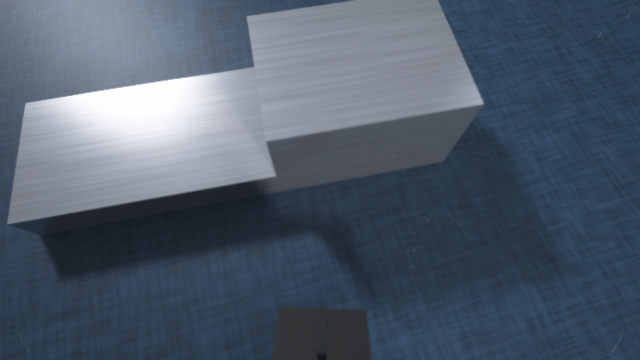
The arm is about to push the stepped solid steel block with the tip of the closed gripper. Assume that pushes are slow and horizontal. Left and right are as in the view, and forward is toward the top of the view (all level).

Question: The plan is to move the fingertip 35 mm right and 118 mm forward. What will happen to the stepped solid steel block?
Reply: It slides, and turns counterclockwise by about 40° (seen from above).

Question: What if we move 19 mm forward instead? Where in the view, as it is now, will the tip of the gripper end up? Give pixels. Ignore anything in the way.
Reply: [322, 267]

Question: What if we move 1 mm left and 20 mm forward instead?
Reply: [319, 263]
